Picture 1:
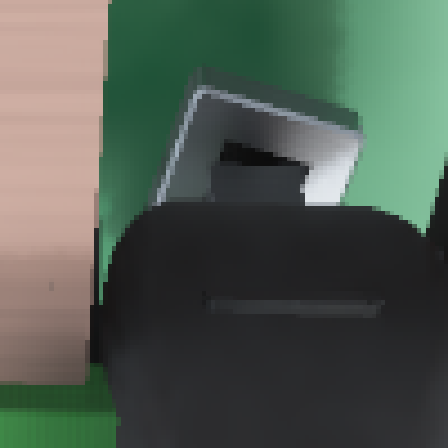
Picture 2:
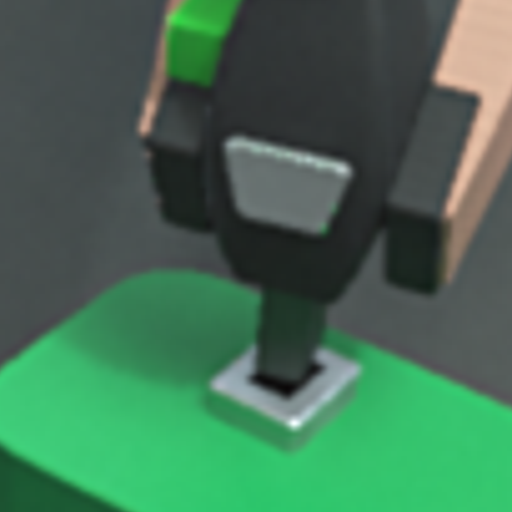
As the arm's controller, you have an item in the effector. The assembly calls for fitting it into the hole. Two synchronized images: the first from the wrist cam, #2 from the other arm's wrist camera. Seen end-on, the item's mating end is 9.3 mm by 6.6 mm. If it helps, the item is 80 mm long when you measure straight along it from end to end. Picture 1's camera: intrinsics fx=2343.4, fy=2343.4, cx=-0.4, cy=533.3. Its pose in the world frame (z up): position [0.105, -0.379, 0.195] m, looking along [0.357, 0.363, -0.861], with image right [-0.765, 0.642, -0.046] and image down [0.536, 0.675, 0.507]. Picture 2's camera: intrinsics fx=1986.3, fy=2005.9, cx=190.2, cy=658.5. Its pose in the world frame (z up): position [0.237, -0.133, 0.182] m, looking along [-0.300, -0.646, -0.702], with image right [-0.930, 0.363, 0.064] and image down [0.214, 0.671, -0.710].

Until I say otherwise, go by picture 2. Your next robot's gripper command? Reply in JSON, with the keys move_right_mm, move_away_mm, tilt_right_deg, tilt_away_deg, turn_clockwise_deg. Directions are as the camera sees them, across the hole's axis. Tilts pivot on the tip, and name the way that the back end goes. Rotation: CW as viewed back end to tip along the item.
{"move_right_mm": 0.0, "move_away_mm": 0.0, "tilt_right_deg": 0, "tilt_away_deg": 0, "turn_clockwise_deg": 15}
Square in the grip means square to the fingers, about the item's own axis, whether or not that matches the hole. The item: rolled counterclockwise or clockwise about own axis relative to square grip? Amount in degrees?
1 degree clockwise
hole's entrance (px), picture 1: (247, 208)
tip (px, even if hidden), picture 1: (249, 221)
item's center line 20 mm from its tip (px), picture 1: (262, 334)
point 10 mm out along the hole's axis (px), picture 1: (253, 262)
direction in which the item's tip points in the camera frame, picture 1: [0.05, -0.50, 0.87]
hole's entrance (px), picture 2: (286, 373)
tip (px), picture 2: (288, 357)
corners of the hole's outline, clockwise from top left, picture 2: (243, 380), (283, 346), (327, 366), (288, 401)
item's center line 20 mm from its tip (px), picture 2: (304, 221)
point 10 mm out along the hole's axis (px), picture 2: (293, 308)
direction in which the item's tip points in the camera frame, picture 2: [-0.07, 0.72, 0.70]
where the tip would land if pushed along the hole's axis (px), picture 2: (286, 373)
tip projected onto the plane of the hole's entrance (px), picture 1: (247, 207)
